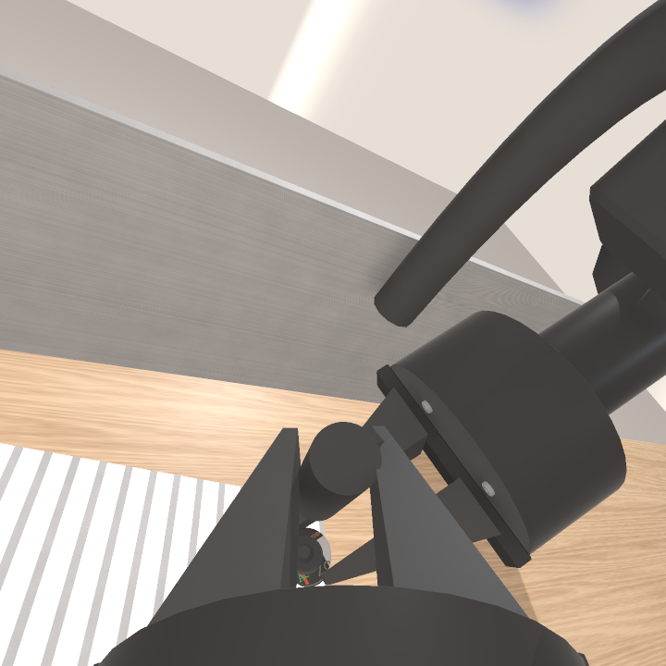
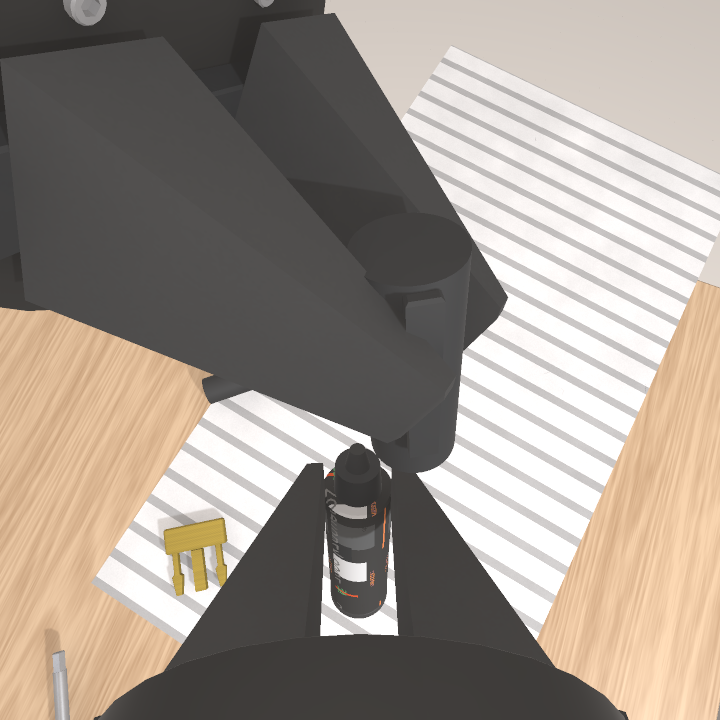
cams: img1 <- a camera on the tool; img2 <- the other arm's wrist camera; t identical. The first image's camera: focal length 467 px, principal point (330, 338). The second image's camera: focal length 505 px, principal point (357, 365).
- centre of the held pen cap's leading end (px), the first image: (317, 492)
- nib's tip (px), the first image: (304, 551)
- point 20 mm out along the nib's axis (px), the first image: (302, 546)
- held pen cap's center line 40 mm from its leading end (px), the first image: (339, 465)
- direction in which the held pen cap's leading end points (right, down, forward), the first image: [-0.17, 0.46, 0.87]
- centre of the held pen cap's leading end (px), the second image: (412, 436)
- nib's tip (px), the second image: (357, 449)
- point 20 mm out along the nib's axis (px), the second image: (356, 392)
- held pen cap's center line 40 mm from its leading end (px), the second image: (409, 291)
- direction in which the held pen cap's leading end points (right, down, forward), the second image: [0.09, 0.67, 0.74]
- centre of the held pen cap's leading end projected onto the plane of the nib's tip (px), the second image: (407, 489)
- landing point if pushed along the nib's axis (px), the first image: (317, 502)

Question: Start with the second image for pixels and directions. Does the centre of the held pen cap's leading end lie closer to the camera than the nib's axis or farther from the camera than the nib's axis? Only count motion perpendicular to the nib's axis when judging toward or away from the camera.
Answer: closer

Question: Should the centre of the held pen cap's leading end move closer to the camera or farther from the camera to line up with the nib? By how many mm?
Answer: farther, 11 mm

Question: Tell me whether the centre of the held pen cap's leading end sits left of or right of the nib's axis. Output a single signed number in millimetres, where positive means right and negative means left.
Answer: 13

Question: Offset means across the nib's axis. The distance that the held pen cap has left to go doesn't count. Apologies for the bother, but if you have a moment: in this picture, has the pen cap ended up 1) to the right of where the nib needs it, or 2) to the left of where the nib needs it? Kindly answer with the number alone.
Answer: 1

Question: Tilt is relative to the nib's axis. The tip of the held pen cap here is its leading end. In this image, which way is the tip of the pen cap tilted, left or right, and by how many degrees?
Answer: Right, 4 degrees

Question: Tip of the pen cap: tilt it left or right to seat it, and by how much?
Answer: Left by 4°

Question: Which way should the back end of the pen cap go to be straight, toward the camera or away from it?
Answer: Away from the camera, by 7°.

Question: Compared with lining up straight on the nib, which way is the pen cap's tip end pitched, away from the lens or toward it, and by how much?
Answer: Away from the lens, 7°

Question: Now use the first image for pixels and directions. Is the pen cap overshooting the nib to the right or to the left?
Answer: right

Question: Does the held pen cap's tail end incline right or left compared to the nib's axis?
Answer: right

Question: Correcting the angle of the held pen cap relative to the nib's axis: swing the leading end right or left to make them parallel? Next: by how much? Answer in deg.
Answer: right, 9 degrees
